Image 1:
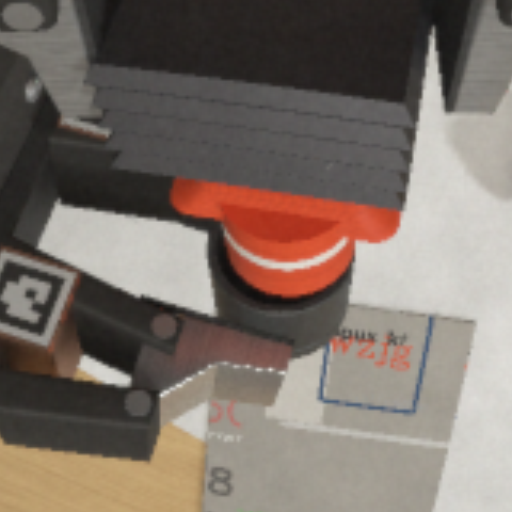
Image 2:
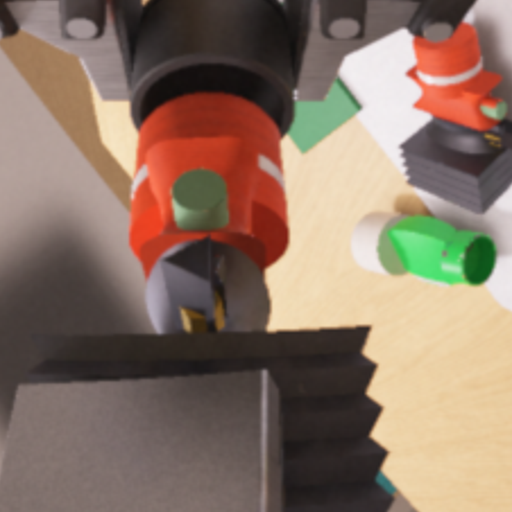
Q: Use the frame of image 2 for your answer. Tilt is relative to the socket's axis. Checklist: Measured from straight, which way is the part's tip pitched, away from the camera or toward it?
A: The tip is pitched 3° away from the camera.
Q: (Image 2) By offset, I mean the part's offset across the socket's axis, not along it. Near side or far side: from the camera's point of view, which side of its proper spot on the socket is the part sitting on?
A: Far side
